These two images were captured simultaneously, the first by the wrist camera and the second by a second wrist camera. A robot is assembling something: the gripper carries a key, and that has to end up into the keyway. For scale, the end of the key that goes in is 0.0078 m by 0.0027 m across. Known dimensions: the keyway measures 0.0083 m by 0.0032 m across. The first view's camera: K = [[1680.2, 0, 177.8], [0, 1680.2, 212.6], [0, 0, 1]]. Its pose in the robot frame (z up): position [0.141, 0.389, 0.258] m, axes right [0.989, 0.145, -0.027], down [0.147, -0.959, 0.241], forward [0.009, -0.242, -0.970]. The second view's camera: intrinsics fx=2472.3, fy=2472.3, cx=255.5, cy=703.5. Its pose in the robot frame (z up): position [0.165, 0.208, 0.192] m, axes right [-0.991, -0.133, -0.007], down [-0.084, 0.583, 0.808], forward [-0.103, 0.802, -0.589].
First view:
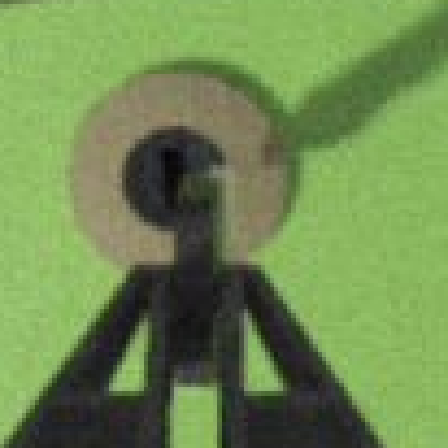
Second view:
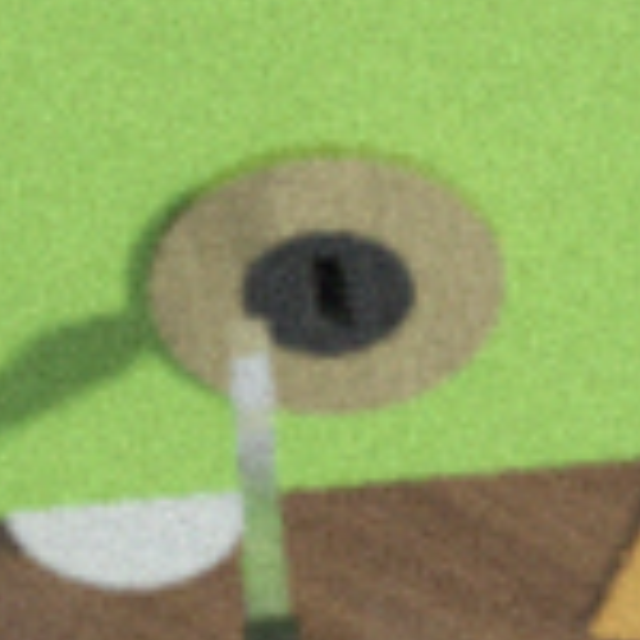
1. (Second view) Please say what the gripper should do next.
Swing the key's tail end 3° to the left, pivoting on its leading end. Roll it 7° anticlockwise, as seen from its tail end. Shift the key 6.2 mm to the right and 0.6 mm away from the viewer. Then push it straight in.
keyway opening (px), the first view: (175, 179)
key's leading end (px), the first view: (224, 193)
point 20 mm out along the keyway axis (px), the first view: (170, 218)
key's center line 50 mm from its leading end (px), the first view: (193, 302)
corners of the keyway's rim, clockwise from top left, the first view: (158, 149), (183, 145), (192, 210), (167, 213)
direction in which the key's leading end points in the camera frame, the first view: [0.09, -0.22, 0.97]
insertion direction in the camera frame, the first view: [0.03, -0.24, 0.97]
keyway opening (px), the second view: (327, 295)
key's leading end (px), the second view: (247, 330)
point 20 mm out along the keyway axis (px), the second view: (330, 490)
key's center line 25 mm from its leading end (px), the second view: (265, 590)
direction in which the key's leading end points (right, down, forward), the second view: [-0.05, -0.82, 0.57]
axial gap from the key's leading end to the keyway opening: 4.4 mm
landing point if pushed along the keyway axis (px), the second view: (248, 289)
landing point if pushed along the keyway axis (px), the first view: (224, 185)

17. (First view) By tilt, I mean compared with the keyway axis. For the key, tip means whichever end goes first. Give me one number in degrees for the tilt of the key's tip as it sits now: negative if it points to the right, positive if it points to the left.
-3°

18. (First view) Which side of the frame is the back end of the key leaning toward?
Left

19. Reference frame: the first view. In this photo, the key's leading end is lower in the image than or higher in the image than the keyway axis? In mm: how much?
lower, 0.7 mm

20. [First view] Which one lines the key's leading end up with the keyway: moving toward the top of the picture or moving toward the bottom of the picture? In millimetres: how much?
up, 0.7 mm
